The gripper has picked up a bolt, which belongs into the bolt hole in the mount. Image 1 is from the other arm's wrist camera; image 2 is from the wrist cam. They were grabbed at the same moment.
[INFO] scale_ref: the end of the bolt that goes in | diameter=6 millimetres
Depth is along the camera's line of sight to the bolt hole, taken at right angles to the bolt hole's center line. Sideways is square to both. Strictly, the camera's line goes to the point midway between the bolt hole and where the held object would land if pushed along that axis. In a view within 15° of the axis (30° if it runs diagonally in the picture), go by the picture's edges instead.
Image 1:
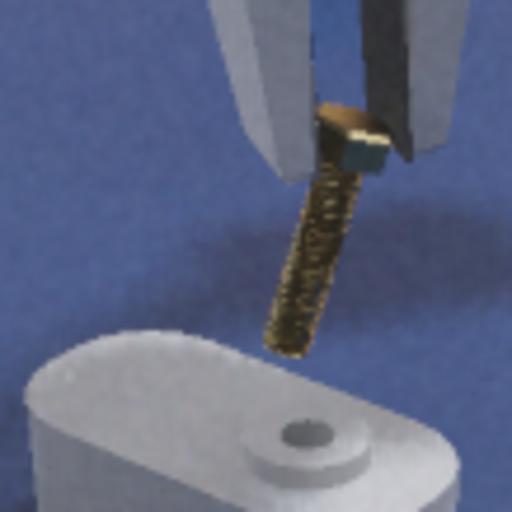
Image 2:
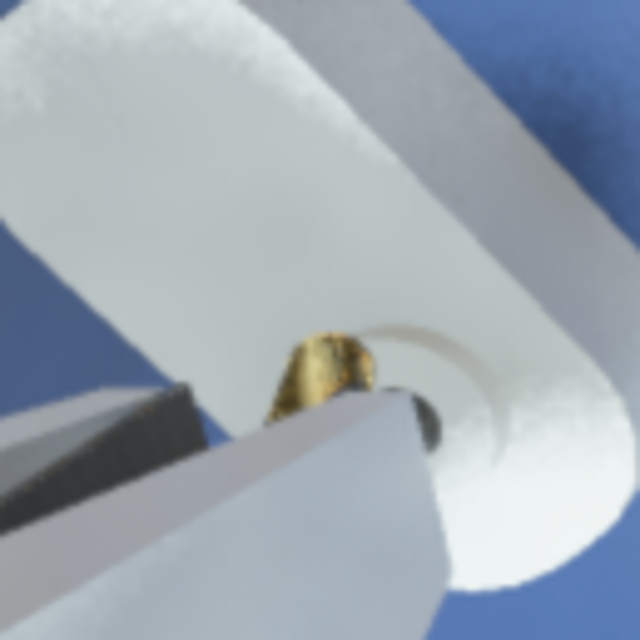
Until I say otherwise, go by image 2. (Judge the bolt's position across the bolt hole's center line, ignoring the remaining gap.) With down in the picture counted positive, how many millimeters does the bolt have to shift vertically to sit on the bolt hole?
6.6 mm

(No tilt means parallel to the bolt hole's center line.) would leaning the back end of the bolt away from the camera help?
yes

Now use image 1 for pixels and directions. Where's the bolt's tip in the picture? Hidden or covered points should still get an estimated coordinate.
[284, 348]

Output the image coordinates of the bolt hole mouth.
[307, 434]

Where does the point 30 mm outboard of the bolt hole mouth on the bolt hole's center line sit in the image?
[304, 202]

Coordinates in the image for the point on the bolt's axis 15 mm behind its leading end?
[320, 234]

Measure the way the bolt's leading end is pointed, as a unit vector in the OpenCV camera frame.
[-0.31, 0.79, 0.53]

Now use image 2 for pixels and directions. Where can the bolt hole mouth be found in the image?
[399, 425]

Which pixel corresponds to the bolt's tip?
[333, 365]

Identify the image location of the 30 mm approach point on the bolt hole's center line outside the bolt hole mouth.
[210, 604]

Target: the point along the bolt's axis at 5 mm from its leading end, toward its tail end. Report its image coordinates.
[325, 389]

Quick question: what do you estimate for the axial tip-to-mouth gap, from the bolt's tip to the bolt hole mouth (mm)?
7.3

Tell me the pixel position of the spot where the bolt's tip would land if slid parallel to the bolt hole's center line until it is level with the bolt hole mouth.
[374, 331]

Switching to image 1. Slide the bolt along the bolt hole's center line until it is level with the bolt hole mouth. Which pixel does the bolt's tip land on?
[285, 401]

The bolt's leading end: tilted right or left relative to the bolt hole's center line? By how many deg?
17 deg left
